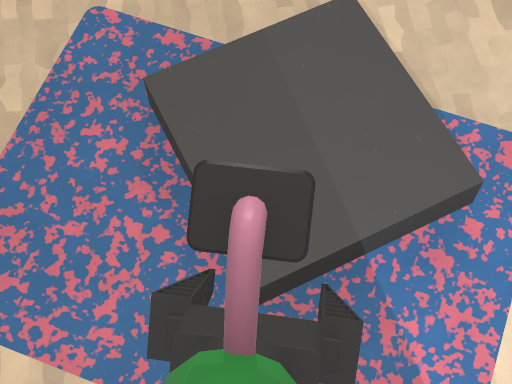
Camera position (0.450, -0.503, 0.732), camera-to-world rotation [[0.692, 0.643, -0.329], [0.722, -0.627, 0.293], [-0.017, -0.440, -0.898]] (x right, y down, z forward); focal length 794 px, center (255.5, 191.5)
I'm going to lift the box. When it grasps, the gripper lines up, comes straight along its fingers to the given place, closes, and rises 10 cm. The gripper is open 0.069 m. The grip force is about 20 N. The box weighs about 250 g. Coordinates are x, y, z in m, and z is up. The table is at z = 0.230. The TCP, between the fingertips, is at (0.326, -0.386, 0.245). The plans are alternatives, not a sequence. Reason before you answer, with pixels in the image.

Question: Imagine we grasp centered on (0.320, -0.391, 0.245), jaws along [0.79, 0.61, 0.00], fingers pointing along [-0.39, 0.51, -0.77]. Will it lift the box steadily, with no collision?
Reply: Open fingertips: (203, 279) and (308, 293)
Their height above the table: 0.015 m
Way in: clear.
The fingers overlap it by 0.020 m from their tips.
They meet a corner or a slope.
That's too steep for friction to hold.
Answer: No.

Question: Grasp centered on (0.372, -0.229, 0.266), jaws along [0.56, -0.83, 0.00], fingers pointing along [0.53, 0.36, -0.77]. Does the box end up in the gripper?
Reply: Open fingertips: (482, 214) and (491, 123)
Their height above the table: 0.036 m
Way in: clear.
The fingers overlap it by 0.003 m from their tips.
They meet a corner or a slope.
That's too steep for friction to hold.
Answer: No

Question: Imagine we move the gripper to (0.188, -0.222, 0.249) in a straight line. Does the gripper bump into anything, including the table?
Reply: Path of the gripper's tip: (266, 288) to (295, 18)
Height above the table: 0.015 m to 0.019 m
After 0.013 m, a finger hits the box at (323, 263).
Answer: Yes
